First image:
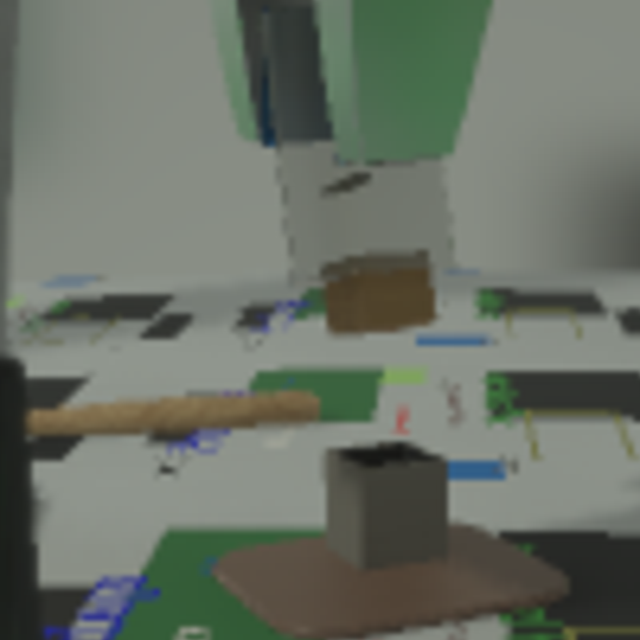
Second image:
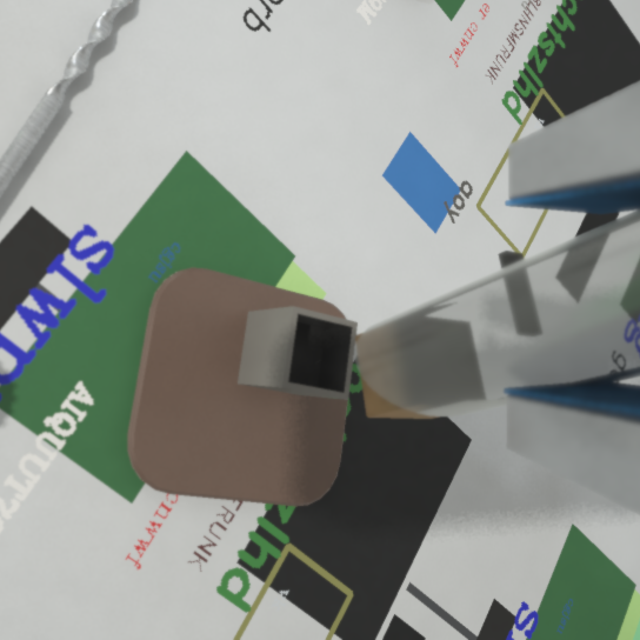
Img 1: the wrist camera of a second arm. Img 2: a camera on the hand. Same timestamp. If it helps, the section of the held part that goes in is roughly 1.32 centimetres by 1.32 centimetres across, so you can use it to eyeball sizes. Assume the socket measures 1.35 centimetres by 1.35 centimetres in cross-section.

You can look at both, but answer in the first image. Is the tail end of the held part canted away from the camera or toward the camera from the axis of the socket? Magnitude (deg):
away, 13°

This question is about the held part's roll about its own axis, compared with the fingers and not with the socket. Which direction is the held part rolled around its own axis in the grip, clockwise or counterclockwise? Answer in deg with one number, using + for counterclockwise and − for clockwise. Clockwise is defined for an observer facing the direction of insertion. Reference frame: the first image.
-6

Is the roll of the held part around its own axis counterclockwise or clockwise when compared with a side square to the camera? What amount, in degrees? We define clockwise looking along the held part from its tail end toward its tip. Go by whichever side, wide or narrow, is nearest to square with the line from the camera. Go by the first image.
Hard to tell from this view: probably between 9° counterclockwise and 46° counterclockwise. A closer look or another angle would help.

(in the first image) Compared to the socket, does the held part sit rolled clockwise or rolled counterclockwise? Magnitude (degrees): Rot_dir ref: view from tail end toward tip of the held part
counterclockwise, 7°

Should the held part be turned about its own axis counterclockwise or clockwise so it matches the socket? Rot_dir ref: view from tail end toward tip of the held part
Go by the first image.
clockwise

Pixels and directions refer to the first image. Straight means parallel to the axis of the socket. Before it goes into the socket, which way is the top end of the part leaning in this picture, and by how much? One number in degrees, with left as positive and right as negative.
6°

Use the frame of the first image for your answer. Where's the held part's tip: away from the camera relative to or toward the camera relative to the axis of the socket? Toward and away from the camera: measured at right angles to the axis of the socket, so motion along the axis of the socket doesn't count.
toward

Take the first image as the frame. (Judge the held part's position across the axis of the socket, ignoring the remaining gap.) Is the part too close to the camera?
Yes.
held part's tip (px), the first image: (383, 330)
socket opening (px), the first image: (384, 454)
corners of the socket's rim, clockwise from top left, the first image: (333, 450), (403, 442), (437, 458), (365, 468)
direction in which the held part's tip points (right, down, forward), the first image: [0.12, 0.98, 0.17]
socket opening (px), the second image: (321, 353)
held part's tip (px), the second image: (390, 378)
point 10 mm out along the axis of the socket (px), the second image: (354, 353)
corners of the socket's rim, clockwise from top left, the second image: (297, 313), (352, 327), (344, 392), (288, 382)
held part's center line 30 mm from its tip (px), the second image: (559, 325)
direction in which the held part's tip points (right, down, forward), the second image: [-0.45, 0.32, 0.83]
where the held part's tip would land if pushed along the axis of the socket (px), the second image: (309, 374)
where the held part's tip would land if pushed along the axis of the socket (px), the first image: (384, 461)

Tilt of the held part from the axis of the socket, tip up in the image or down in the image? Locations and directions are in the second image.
down

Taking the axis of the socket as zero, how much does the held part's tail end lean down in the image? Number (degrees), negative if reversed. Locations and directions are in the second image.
-15
